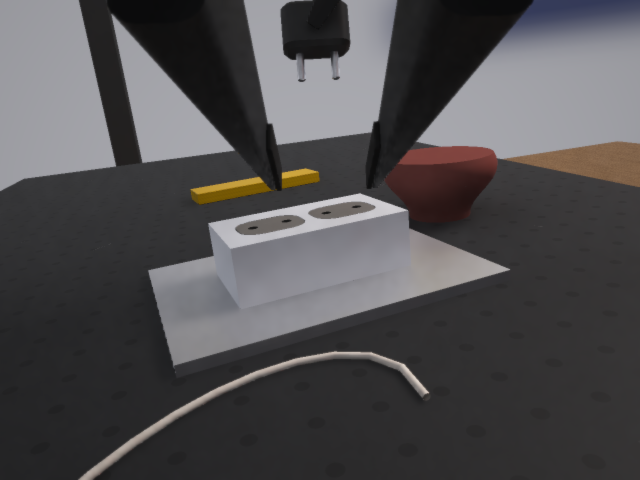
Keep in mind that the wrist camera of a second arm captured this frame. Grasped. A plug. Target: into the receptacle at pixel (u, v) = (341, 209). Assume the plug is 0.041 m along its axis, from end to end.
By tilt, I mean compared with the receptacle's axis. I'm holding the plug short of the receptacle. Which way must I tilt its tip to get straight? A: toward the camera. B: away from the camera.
B
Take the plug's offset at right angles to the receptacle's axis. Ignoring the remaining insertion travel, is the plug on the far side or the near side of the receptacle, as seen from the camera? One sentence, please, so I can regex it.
It is on the far side.
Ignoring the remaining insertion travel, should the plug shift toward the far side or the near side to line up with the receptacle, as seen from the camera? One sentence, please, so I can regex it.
It should shift toward the near side.
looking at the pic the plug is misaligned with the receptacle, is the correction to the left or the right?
to the right
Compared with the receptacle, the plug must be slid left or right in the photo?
Right
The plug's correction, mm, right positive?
5.5 mm
